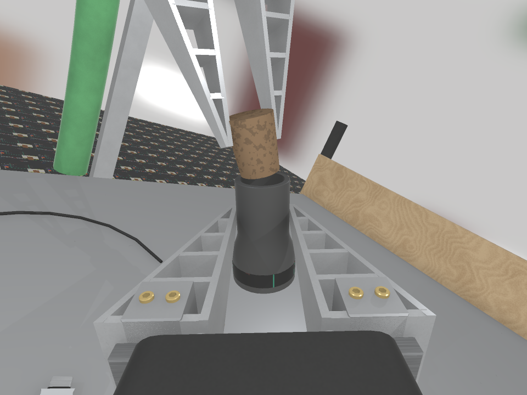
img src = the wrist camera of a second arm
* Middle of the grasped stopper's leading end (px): (259, 171)
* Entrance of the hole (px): (262, 178)
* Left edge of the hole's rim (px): (239, 178)
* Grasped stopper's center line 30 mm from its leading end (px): (249, 118)
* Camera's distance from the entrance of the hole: 16.8 cm
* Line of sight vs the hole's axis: 72°
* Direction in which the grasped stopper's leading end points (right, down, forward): [0.18, 0.89, 0.42]
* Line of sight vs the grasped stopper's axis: 70°
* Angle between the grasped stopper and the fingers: 17°
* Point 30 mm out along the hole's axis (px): (261, 125)
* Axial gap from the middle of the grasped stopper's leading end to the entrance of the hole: 3.9 mm
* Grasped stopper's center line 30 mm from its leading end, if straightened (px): (258, 117)
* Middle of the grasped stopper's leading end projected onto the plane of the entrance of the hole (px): (260, 177)
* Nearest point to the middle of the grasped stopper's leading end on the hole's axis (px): (262, 171)
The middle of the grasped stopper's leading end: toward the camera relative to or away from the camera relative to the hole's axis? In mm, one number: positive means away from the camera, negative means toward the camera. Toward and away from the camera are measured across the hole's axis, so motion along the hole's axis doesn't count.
1.8
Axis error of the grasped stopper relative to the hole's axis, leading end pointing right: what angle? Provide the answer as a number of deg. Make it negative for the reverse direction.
9
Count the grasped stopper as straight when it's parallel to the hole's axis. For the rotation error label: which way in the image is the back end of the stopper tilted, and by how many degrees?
Left, 9°
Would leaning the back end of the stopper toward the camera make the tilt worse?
Yes
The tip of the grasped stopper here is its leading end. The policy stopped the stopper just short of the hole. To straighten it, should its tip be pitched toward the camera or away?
Its tip should be pitched toward the camera.
